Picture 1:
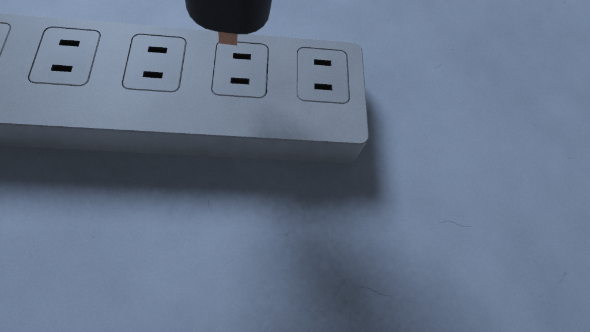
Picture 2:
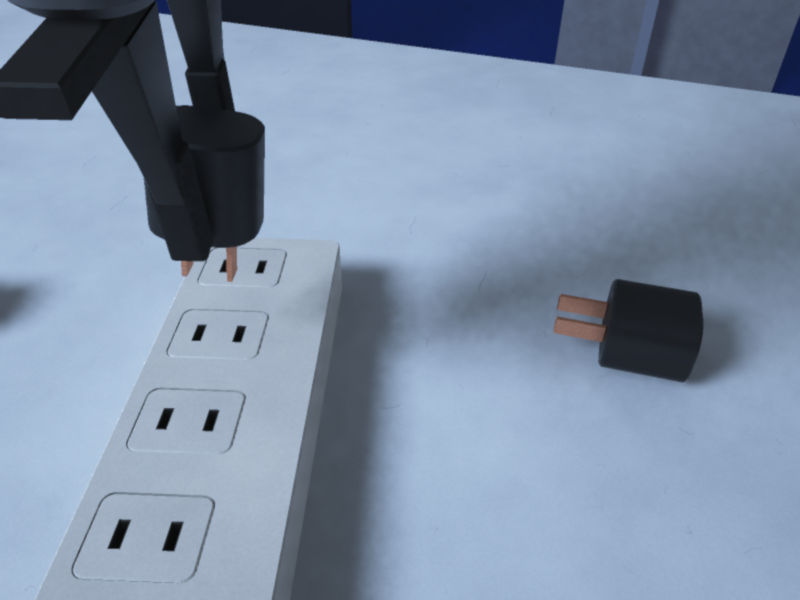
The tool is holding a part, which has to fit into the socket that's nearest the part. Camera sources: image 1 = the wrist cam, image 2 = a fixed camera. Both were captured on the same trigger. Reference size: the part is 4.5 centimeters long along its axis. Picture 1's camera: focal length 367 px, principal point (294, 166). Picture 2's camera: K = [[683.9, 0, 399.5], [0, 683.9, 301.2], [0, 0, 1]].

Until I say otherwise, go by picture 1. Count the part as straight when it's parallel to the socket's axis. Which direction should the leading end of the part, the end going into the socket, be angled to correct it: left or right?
right
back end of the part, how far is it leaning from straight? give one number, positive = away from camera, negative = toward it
-7°
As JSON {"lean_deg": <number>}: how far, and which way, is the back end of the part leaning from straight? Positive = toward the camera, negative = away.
{"lean_deg": 7}
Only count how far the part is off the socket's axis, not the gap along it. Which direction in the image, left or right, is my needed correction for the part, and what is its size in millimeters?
Right, 3.5 mm
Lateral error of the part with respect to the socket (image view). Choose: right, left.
Left
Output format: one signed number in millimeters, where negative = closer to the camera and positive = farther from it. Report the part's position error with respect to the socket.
-1.8
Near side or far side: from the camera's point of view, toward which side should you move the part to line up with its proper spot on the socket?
Far side
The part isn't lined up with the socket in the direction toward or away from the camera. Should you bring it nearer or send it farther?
Farther
